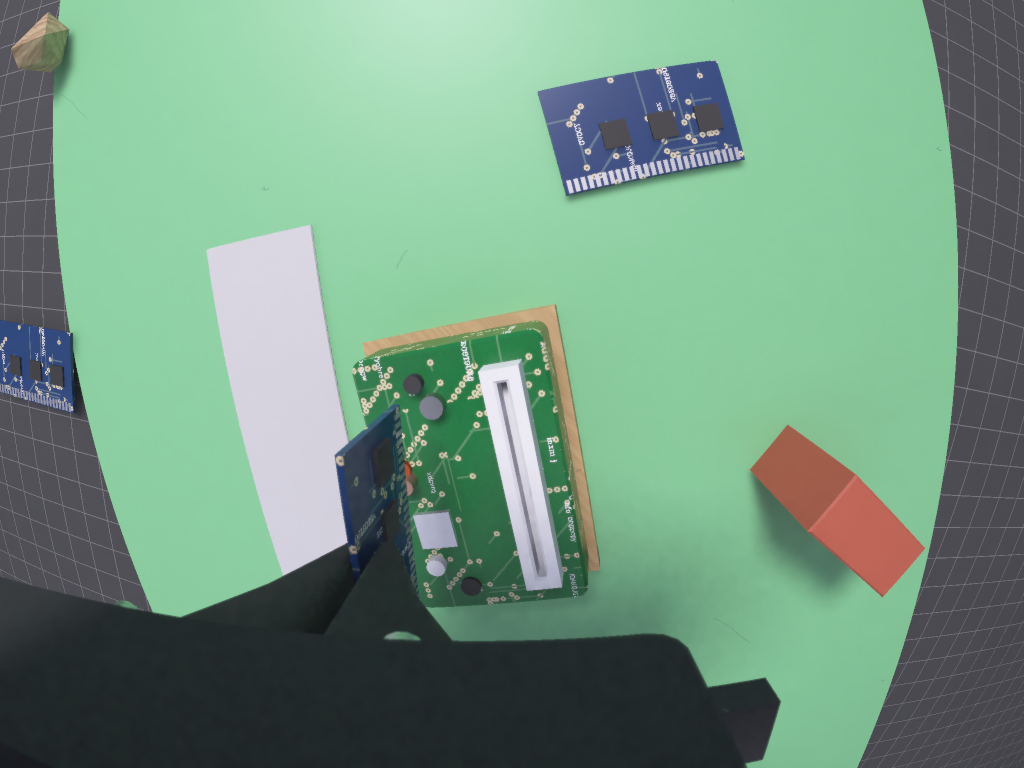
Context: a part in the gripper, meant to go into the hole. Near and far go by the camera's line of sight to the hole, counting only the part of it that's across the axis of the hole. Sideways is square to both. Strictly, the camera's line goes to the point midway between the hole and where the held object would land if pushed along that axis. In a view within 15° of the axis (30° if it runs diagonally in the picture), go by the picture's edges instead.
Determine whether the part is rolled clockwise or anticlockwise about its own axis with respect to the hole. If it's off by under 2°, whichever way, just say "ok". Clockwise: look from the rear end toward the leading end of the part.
Clockwise
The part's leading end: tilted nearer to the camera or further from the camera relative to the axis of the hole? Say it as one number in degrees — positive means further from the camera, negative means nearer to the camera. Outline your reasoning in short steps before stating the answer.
Leading end at (406, 513)
10 mm back along its center line: (393, 533)
If it were straight, that would be at (393, 533)
The difference has a component of 0.0 px nearer to the camera
At about 3.65 px/mm, that's 0.0 / 3.65 = 0.0 mm
Its rear end leans asin(0.0 / 10) = 0° that way
=> 0
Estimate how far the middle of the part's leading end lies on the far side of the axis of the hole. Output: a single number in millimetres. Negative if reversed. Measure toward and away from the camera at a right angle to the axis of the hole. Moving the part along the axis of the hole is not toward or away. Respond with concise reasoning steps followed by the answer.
Leading end at (406, 513), hole at (523, 488)
Gap along the axis ≈ 13.9 mm
Pushed straight in, it lands at (422, 488)
Its miss has a component of 43.2 px further from the camera
Scale that way ≈ 3.49 px/mm
Offset = 43.2 / 3.49 = 12.4 mm
=> +12.4
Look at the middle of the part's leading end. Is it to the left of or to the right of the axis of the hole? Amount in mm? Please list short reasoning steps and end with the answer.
Leading end at (406, 513), hole at (523, 488)
Gap along the axis ≈ 13.9 mm
Pushed straight in, it lands at (422, 488)
Its miss has a component of 90.7 px to the left
Scale that way ≈ 3.97 px/mm
Offset = 90.7 / 3.97 = 22.8 mm
=> 22.8 mm left
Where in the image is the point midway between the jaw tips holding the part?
(374, 552)
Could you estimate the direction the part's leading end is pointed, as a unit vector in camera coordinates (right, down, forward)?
[0.13, -0.25, 0.96]
